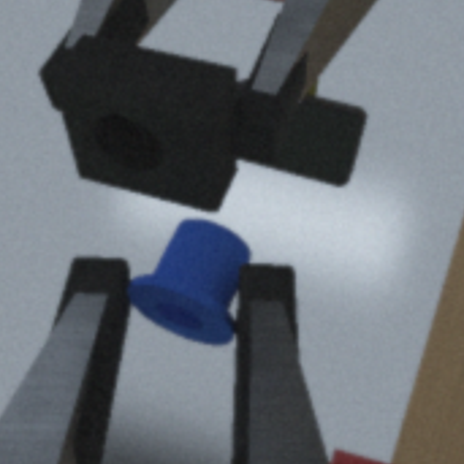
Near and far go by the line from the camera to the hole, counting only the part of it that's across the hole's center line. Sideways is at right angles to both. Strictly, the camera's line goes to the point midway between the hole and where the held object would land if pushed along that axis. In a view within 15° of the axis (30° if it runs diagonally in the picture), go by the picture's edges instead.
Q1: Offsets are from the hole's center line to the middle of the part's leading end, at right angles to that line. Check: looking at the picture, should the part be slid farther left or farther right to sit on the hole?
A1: Farther left
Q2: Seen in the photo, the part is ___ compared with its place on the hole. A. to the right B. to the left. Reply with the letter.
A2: A
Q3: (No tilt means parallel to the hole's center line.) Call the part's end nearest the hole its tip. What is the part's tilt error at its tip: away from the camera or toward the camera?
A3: The tip is off by 7° toward the camera.
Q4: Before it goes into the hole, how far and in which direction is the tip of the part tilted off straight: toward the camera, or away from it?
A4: 7° toward the camera
